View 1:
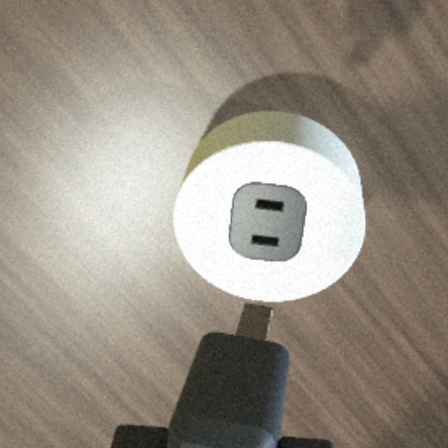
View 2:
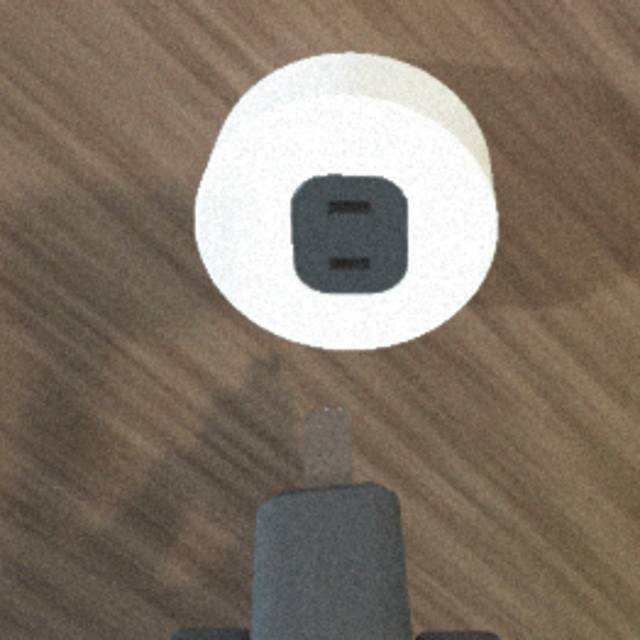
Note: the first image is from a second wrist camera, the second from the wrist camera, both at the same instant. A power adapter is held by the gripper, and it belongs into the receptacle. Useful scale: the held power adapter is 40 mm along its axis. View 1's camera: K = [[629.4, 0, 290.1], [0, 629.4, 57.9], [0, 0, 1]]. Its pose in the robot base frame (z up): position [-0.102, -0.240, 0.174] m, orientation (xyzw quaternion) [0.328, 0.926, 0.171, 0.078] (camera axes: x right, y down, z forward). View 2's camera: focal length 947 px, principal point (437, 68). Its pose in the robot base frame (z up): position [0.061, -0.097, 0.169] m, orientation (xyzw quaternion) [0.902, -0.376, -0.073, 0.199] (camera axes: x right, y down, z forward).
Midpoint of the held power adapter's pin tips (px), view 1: (256, 330)
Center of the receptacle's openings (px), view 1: (267, 223)
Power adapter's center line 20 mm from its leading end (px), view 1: (238, 400)
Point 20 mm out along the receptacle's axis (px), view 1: (262, 269)
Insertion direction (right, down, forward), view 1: [0.03, -0.37, 0.93]
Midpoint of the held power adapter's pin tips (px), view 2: (329, 441)
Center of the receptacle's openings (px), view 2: (350, 237)
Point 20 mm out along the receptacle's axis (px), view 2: (342, 305)
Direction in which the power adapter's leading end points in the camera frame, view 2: [-0.12, -0.49, 0.86]
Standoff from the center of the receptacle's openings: 45.5 mm
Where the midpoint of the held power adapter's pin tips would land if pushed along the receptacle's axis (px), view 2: (349, 256)
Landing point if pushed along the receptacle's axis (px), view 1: (269, 210)

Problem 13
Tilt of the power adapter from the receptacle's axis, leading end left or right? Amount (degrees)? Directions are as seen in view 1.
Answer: 6° right

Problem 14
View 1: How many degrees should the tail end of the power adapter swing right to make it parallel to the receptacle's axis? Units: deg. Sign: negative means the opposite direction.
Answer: +6

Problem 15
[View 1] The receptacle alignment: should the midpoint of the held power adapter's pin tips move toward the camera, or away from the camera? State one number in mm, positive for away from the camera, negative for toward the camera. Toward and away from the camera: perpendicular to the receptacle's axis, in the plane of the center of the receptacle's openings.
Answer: +4.4

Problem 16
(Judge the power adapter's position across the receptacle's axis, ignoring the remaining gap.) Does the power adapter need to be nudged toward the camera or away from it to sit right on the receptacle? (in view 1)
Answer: Away from it

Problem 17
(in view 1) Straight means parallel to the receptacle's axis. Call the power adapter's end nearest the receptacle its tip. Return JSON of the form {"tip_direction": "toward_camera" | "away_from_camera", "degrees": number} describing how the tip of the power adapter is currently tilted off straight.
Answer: {"tip_direction": "away_from_camera", "degrees": 5}

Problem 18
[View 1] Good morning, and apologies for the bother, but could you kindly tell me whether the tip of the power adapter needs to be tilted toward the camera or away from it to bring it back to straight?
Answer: Toward

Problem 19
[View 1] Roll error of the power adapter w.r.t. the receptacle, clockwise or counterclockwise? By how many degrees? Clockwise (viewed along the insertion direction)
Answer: 1° counterclockwise
